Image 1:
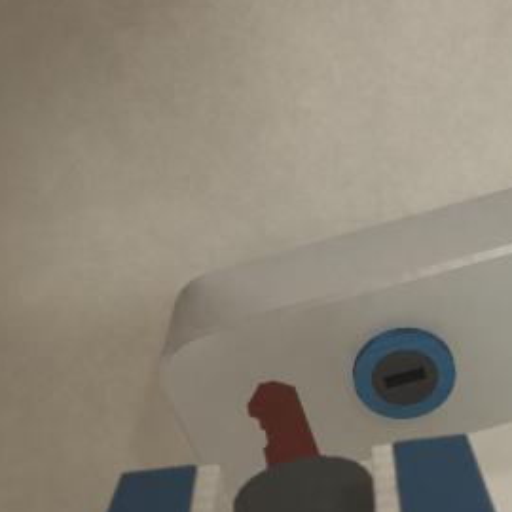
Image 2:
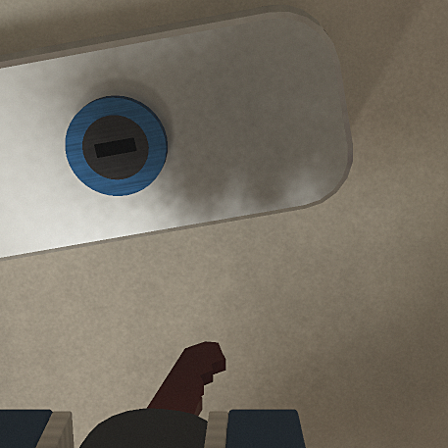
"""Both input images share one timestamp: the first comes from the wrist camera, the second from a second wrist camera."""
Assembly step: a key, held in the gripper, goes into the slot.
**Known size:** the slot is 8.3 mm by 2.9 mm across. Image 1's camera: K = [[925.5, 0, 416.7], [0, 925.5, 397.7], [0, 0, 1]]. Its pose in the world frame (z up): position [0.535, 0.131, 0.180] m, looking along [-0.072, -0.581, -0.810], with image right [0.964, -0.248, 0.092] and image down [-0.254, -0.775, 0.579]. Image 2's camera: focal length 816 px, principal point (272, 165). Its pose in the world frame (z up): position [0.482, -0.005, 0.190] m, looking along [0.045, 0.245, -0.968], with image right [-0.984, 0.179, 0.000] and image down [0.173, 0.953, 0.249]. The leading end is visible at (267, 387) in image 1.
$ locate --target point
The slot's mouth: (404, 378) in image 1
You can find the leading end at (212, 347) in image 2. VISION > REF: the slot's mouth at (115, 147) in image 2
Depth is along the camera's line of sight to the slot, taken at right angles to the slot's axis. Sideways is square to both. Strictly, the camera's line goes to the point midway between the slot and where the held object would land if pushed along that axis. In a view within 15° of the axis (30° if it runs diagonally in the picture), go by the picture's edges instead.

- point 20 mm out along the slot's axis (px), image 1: (413, 439)
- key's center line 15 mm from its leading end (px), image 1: (285, 442)
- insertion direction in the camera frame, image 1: [-0.09, -0.58, 0.81]
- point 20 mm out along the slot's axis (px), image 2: (94, 173)
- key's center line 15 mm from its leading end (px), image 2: (184, 395)
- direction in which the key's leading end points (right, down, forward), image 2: [0.21, -0.27, 0.94]
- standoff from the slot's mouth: 36 mm
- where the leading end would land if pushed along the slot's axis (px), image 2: (224, 267)
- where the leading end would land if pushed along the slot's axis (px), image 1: (275, 274)

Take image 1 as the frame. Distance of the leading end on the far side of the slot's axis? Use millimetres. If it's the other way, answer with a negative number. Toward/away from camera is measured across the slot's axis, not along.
-24

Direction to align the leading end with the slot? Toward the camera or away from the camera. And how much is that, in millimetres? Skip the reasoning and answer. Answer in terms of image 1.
away, 24 mm

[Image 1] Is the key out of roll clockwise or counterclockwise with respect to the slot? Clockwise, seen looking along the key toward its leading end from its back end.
clockwise

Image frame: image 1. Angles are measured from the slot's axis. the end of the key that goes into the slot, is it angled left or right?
left

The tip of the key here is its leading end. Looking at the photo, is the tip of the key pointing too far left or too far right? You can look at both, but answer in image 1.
It's pointing too far left.

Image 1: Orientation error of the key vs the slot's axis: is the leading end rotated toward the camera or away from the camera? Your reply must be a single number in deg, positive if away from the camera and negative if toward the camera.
3

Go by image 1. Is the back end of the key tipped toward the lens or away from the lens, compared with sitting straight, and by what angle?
Toward the lens, 3°

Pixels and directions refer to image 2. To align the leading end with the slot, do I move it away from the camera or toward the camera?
toward

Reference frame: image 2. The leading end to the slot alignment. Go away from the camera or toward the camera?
toward
